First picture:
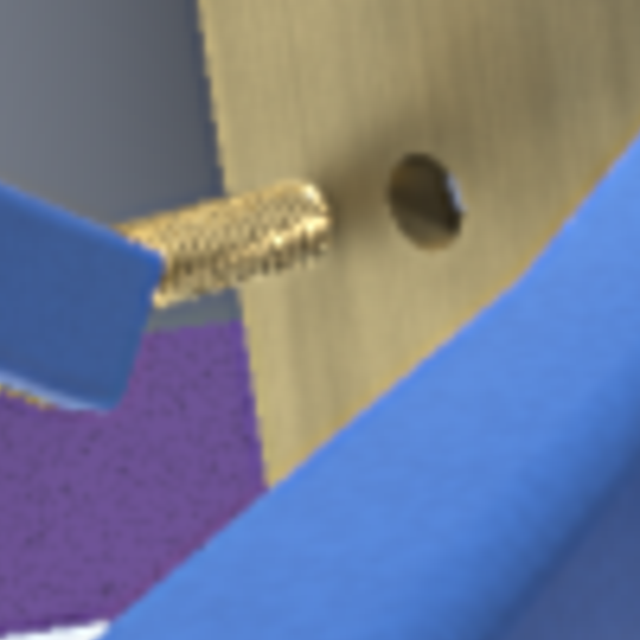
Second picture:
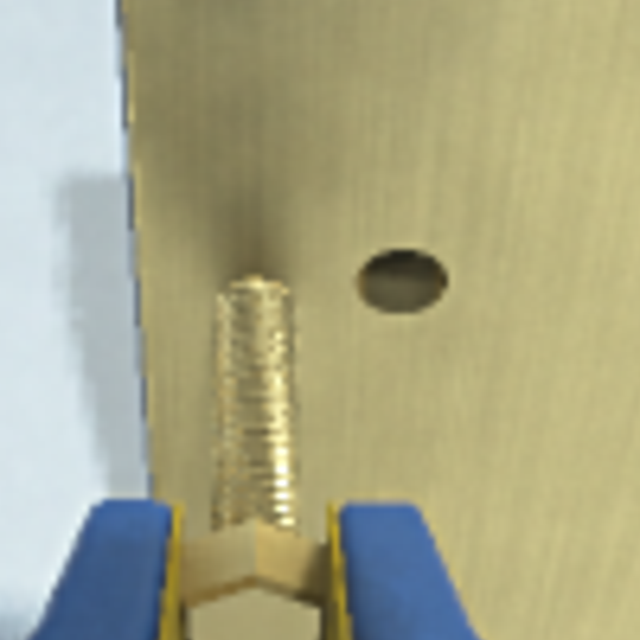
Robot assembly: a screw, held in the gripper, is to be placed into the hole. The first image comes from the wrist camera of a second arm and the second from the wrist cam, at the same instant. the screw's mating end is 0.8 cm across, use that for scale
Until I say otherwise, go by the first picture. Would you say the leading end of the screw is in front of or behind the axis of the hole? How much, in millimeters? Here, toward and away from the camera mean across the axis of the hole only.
Behind, 14.2 mm
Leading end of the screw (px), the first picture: (301, 221)
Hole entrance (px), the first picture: (424, 202)
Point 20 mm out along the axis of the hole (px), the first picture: (250, 251)
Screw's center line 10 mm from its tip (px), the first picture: (214, 245)
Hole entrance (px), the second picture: (401, 282)
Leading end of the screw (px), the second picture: (256, 305)
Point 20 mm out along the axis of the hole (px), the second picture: (412, 439)
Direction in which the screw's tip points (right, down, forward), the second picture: [0.00, -0.80, 0.60]
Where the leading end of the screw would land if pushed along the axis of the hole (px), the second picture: (256, 294)
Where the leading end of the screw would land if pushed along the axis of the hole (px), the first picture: (314, 218)
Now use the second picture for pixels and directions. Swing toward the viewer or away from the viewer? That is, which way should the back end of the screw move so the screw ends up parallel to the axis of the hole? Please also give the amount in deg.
0°
